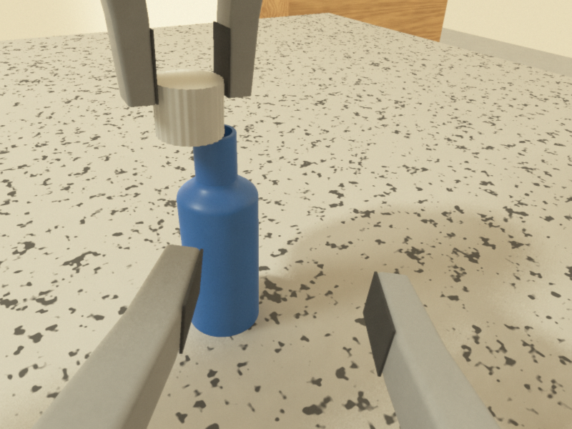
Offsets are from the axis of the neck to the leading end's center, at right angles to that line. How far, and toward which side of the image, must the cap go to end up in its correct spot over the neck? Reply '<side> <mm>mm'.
right 8.2mm
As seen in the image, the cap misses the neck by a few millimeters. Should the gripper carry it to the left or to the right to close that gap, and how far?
To the right, 8.2 mm
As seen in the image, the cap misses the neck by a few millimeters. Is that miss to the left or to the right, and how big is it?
To the left, 8.2 mm
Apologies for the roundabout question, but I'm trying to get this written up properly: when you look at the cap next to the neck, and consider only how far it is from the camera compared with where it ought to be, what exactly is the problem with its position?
It's too close to the camera
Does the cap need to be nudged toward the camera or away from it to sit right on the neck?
Away from it
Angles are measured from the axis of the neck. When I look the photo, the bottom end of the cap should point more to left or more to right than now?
right
